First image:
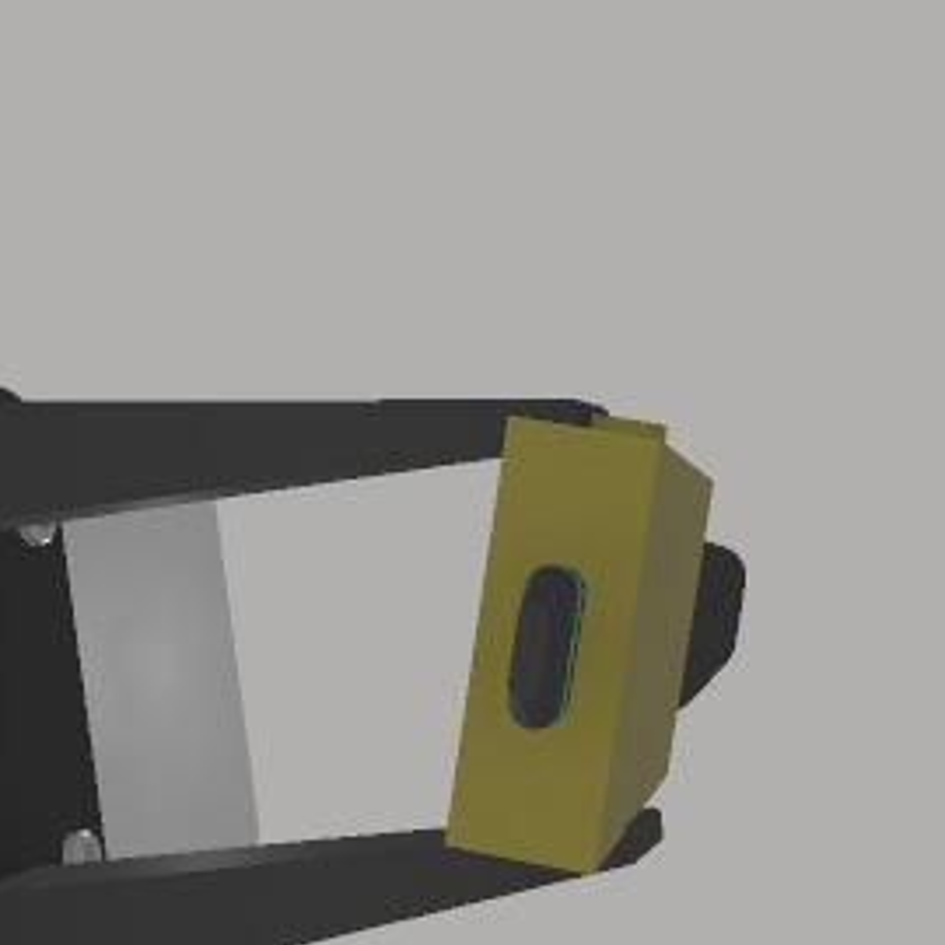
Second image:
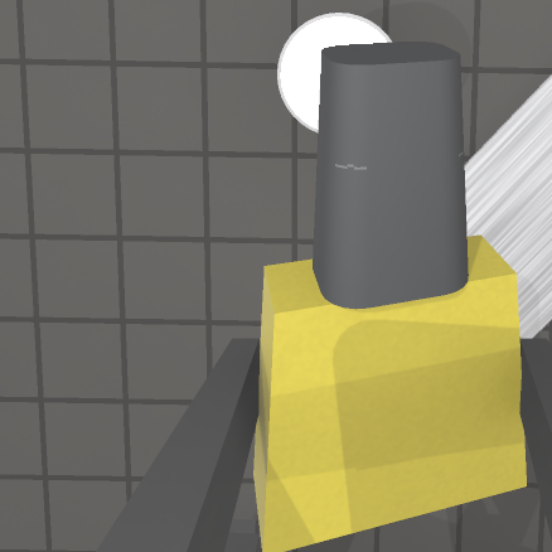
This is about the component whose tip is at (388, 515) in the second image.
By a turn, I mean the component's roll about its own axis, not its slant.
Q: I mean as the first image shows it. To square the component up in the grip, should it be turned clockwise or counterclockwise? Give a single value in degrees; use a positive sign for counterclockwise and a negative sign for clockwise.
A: +17
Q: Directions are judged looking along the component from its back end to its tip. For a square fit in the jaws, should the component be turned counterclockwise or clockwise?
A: clockwise
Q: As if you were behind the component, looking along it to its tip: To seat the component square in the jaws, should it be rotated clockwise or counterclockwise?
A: clockwise
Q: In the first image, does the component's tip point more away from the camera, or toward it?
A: toward
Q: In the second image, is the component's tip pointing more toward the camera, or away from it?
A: away
